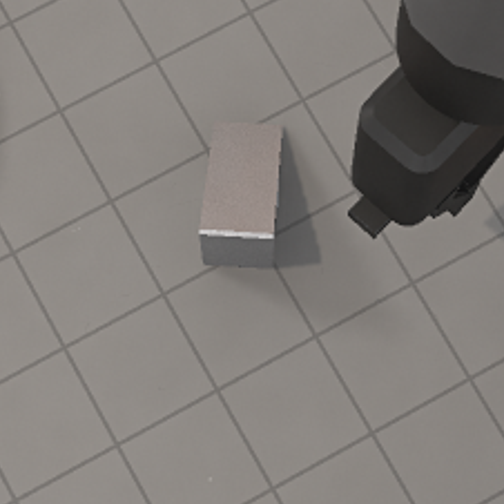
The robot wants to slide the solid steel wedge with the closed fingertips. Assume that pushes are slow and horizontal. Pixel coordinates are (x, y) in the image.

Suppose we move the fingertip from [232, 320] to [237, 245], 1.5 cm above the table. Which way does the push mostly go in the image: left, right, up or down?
up

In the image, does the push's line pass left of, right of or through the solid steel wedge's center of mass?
Through it

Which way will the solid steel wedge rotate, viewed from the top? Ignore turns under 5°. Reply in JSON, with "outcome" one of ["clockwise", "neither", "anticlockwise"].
{"outcome": "neither"}
